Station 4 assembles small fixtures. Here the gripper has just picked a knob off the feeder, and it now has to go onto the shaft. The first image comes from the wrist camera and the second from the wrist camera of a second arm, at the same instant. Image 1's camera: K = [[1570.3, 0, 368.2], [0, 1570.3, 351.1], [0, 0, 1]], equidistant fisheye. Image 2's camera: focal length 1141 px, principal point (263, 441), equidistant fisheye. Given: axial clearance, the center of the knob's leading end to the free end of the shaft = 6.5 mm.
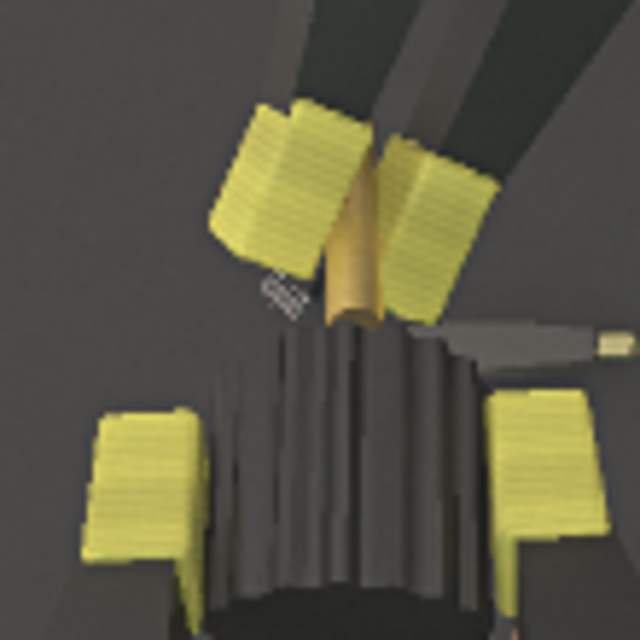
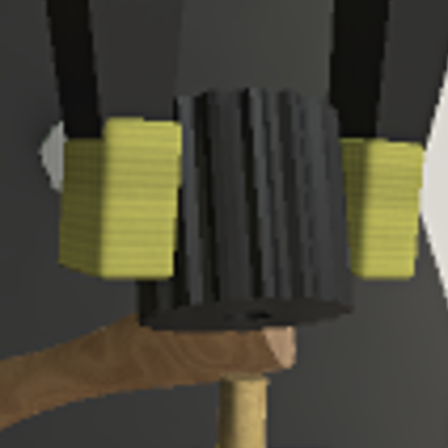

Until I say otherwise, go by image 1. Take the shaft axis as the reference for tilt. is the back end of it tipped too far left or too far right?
left
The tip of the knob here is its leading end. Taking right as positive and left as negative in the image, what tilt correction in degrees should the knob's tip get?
-2°
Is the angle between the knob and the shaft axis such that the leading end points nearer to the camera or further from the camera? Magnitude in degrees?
nearer, 18°
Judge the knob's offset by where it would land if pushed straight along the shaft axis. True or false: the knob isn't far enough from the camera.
False
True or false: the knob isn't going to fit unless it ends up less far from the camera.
True
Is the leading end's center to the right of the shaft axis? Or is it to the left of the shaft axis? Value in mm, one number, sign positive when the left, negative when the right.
1
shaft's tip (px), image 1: (355, 329)
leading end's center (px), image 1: (350, 390)
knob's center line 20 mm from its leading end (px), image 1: (346, 609)
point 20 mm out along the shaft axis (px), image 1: (360, 498)
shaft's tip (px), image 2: (244, 377)
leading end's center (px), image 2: (246, 316)
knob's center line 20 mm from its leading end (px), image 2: (235, 142)
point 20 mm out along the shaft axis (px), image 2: (255, 193)
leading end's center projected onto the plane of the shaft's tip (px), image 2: (243, 375)
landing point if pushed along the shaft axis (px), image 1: (349, 339)
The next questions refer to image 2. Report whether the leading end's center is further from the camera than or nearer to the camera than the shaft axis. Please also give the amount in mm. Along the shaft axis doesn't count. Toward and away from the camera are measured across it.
further, 1 mm
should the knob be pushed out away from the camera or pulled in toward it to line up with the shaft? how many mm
pulled in toward the camera, 1 mm
